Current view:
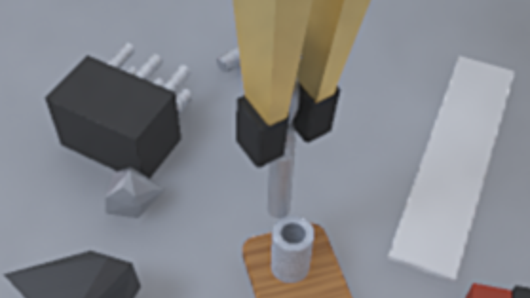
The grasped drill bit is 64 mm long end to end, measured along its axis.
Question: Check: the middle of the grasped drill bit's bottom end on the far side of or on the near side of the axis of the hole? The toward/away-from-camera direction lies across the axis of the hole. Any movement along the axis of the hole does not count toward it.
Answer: far side
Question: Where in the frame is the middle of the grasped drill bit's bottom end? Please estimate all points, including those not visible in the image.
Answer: (278, 210)
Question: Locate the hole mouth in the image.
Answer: (293, 232)
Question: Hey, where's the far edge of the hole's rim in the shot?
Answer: (294, 221)
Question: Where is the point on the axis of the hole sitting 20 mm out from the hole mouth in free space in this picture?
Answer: (297, 192)
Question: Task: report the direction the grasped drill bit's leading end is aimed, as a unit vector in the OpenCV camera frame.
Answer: [0.00, 0.59, 0.81]
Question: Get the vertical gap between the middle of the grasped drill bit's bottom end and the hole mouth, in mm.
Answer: 0.2 mm
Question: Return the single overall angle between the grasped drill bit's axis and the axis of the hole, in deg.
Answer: 0.0°
